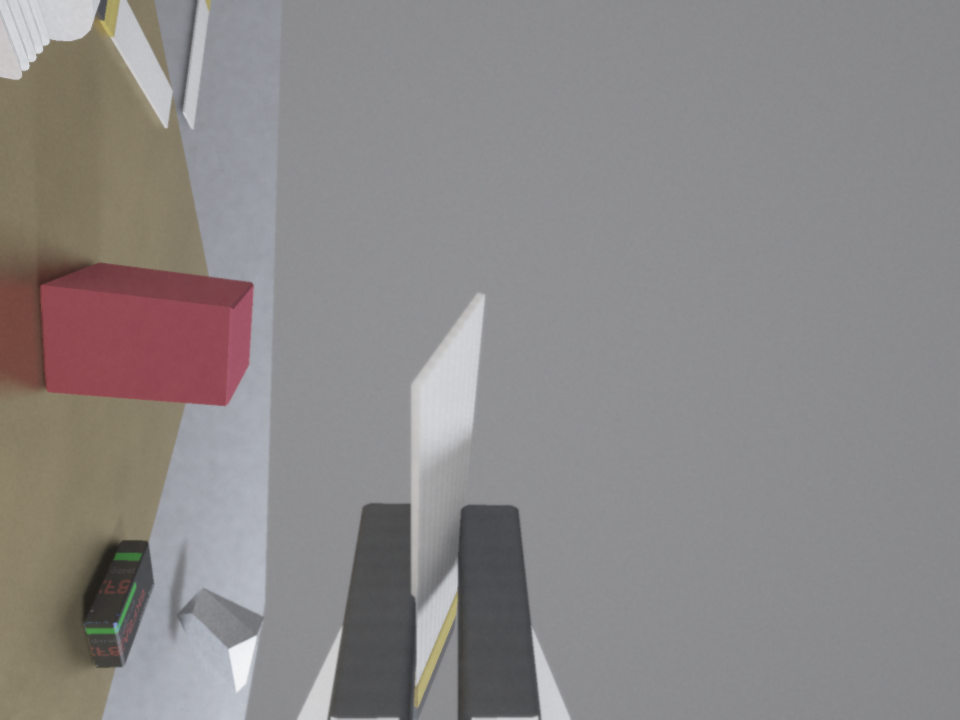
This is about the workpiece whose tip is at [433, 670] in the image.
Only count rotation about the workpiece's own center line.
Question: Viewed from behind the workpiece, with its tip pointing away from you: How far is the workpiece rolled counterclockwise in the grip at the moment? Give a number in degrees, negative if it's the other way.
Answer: -22

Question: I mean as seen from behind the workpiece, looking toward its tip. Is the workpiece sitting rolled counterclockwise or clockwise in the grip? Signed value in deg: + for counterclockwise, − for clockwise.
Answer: -22

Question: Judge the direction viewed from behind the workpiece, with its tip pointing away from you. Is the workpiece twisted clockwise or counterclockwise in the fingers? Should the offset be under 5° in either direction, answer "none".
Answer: Clockwise
